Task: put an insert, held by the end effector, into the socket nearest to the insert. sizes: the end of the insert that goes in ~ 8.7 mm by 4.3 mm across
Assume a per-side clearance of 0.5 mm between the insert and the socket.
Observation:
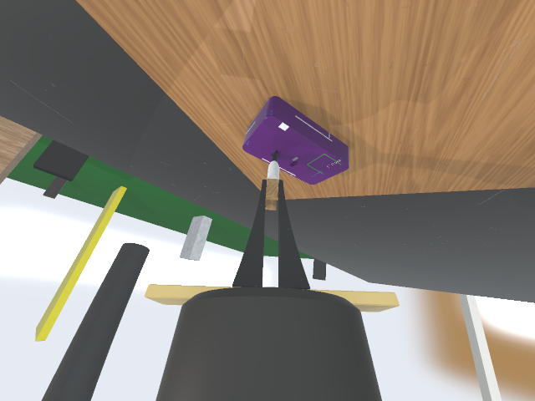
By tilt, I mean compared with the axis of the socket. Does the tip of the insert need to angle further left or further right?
Further right
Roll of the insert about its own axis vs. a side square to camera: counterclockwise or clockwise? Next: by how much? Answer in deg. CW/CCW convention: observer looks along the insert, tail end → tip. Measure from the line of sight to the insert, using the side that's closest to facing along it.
Unclear from this view: somewhere between 21° clockwise and 17° counterclockwise. I'd look again from closer, or from another side.
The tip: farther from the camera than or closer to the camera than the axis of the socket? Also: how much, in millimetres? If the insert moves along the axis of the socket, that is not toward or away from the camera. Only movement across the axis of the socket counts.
farther, 2.5 mm
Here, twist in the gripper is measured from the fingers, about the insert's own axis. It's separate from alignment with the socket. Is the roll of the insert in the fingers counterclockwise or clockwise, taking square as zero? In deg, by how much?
Can't tell exactly from this view: somewhere between 7° clockwise and 32° counterclockwise. A closer look or another angle would help.
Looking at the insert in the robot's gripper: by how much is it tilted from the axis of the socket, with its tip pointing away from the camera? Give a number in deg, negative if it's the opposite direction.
11
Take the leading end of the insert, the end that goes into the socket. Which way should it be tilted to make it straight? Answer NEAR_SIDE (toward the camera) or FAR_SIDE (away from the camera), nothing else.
NEAR_SIDE
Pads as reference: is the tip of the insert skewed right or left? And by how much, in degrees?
right, 3°
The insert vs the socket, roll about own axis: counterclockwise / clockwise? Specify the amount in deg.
Hard to tell from this view: somewhere between 25° counterclockwise and 63° counterclockwise. A closer look or another angle would help.
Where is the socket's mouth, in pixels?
[275, 154]
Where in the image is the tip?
[274, 157]
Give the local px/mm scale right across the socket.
1.1
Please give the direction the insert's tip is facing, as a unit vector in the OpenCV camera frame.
[0.08, -0.82, 0.57]
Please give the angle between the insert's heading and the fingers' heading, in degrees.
4°
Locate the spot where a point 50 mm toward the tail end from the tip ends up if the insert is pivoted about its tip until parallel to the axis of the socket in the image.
[265, 207]
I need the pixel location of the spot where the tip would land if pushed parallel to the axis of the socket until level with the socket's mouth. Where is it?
[275, 155]
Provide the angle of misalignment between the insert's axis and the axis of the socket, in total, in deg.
12°
